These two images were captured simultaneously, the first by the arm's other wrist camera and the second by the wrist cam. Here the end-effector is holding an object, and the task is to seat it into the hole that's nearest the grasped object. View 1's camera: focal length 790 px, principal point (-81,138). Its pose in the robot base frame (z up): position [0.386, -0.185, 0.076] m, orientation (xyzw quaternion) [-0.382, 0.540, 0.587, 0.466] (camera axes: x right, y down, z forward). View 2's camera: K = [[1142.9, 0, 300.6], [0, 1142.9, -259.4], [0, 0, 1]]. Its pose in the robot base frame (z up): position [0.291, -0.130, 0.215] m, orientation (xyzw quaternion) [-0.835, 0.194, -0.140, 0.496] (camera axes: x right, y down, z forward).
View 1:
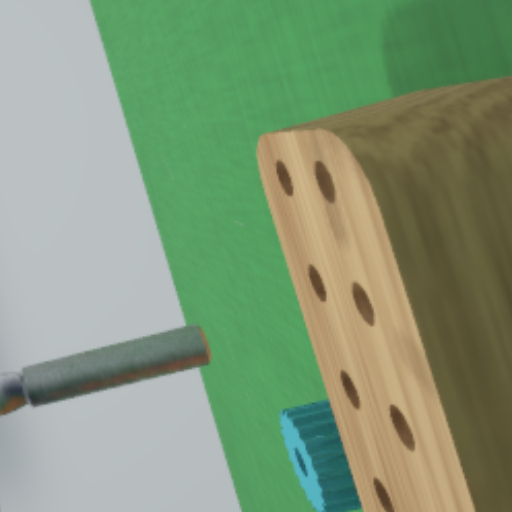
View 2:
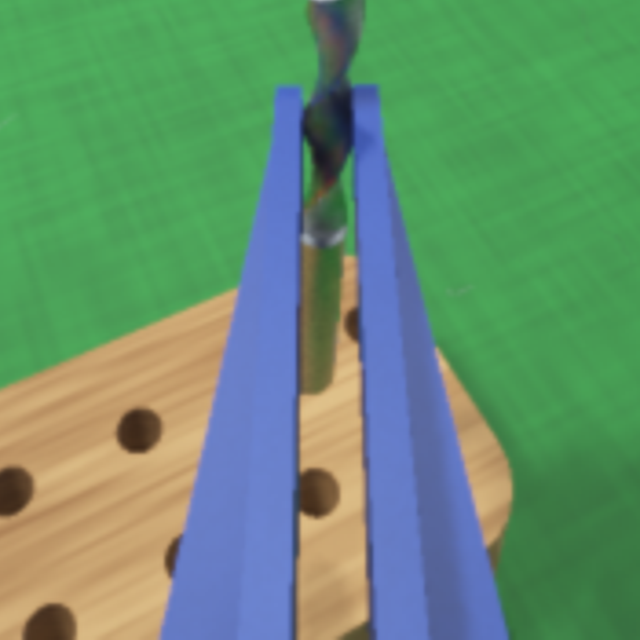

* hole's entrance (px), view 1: (363,303)
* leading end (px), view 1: (205,343)
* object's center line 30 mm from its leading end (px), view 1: (37,384)
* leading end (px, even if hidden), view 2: (310,374)
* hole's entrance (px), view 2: (316,492)
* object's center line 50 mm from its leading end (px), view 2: (327,125)
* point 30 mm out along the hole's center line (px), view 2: (326,371)
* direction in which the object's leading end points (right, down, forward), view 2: [-0.04, 0.88, 0.47]
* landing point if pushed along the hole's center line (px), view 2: (302,477)
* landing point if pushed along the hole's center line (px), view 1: (357,305)
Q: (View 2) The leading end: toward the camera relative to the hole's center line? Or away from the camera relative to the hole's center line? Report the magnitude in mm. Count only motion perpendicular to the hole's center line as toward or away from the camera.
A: away, 2 mm
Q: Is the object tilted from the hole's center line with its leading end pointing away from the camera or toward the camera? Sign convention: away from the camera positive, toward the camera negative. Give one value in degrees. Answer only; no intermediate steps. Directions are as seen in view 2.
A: 0
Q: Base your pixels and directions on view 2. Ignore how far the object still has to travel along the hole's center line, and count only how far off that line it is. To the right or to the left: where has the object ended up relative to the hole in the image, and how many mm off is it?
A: To the left, 2 mm
